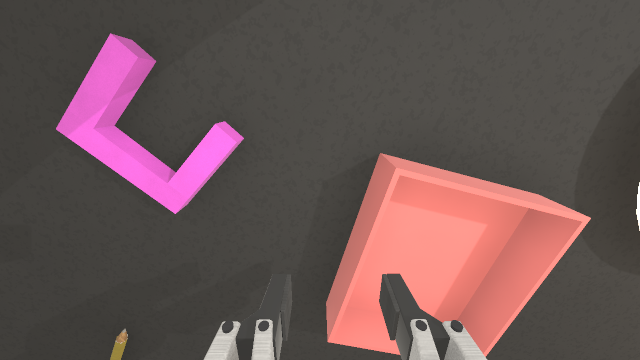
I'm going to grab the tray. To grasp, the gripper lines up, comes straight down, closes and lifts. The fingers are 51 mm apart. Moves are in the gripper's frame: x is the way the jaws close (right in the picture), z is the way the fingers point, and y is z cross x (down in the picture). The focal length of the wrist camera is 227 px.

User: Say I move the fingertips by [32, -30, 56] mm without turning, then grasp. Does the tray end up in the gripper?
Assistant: Yes.
